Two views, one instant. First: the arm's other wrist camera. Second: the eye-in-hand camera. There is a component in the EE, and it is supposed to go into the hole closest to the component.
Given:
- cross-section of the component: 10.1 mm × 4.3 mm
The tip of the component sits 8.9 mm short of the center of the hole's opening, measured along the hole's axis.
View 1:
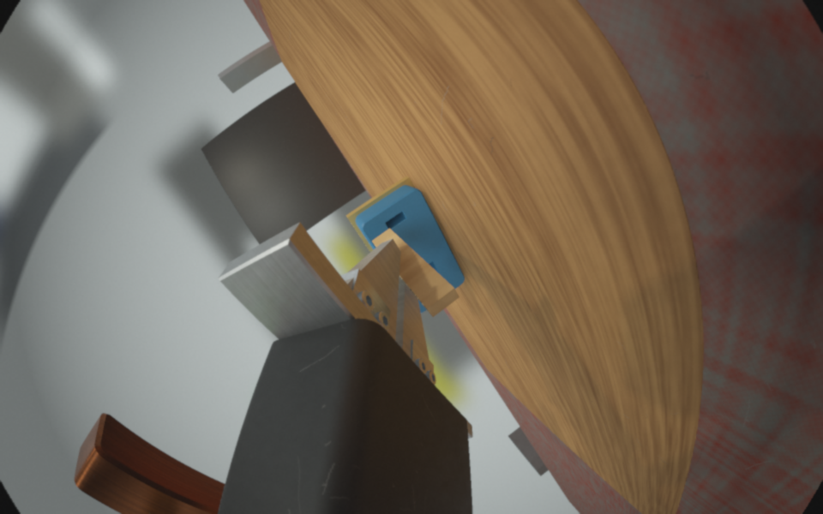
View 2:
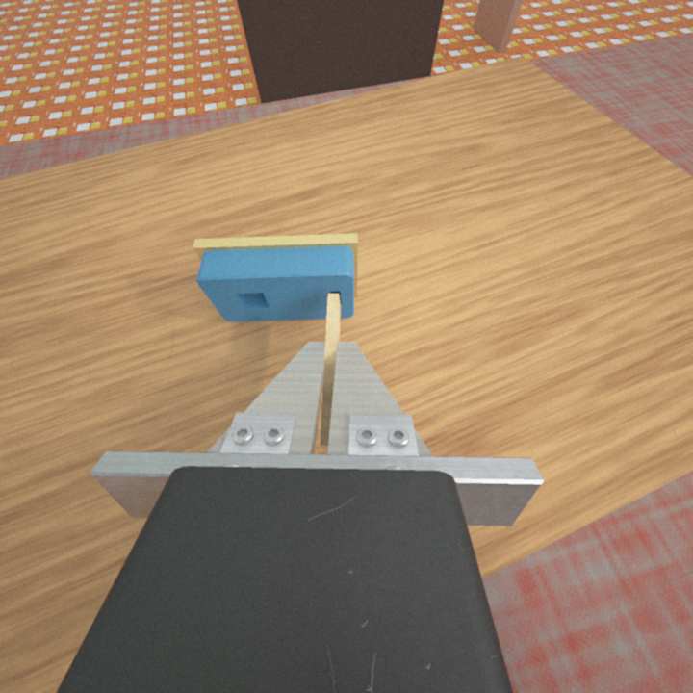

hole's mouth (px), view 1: x=396, y=220
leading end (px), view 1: x=383, y=238
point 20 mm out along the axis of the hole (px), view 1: x=410, y=231
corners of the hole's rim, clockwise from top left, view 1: x=385, y=222, x=402, y=211, x=406, y=218, x=389, y=230
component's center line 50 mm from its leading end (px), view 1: x=430, y=288
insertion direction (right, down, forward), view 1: [-0.37, -0.35, 0.86]
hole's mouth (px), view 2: x=335, y=298
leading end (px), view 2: x=334, y=300
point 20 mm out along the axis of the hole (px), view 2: x=335, y=336
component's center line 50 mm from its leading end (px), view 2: x=329, y=420
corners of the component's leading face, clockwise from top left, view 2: x=328, y=293, x=338, y=293, x=340, y=307, x=330, y=307
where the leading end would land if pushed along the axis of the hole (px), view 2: x=334, y=283
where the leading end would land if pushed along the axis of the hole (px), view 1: x=377, y=232
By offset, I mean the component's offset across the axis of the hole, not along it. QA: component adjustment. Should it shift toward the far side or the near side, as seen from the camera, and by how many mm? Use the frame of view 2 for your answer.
Far side, 10.8 mm
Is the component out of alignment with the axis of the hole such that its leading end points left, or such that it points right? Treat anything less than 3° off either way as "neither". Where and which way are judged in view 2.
neither
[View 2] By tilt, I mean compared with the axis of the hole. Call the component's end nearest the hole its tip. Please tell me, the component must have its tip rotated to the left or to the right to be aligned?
To the left.
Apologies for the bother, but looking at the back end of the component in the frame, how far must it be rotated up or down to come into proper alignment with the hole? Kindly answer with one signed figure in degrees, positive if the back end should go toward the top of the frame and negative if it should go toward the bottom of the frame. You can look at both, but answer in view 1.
+2°
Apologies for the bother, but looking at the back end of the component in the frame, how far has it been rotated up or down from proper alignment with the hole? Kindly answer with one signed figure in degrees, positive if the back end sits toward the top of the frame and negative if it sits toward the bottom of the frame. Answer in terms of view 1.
-2°
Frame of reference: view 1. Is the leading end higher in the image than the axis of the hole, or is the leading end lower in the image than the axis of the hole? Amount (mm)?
lower, 5.1 mm
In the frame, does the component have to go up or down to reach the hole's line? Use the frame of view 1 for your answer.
It has to go up in the frame.
